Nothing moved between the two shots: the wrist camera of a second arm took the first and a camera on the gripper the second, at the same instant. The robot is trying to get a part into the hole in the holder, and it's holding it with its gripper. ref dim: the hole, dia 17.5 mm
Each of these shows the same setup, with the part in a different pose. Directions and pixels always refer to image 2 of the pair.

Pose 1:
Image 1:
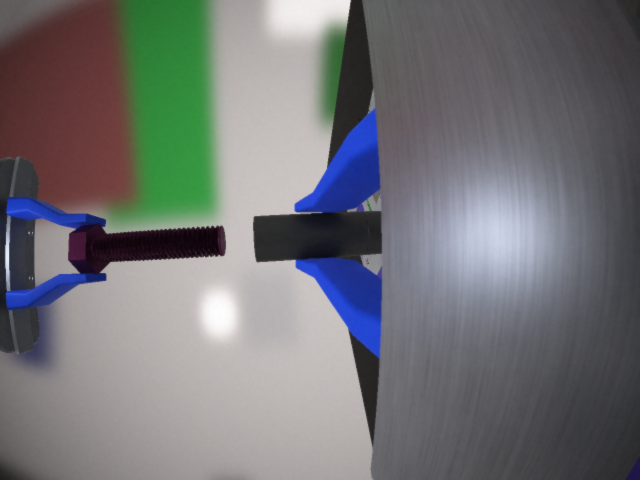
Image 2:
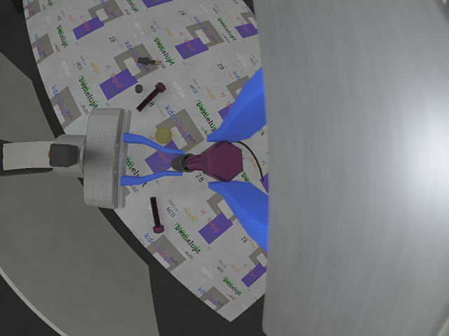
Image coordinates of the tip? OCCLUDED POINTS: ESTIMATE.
(192, 162)
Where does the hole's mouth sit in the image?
(189, 162)
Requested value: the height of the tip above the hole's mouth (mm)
16.1 mm

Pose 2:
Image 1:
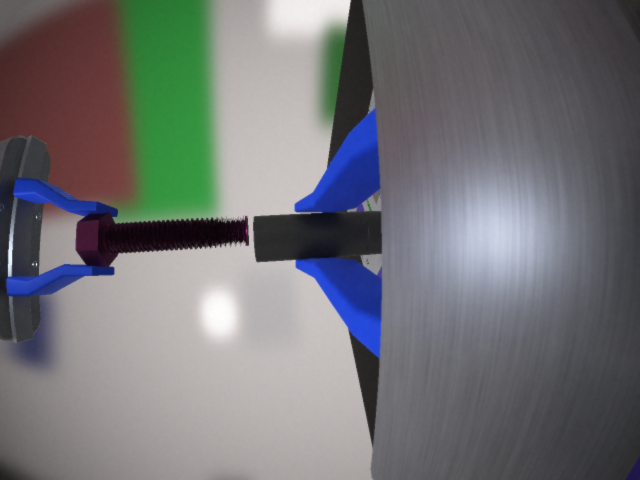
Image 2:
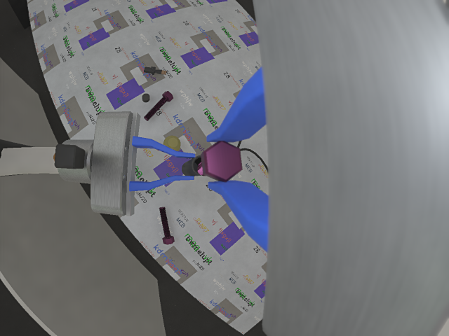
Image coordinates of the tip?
(204, 169)
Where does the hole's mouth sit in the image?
(201, 165)
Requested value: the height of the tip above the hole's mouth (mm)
3.6 mm
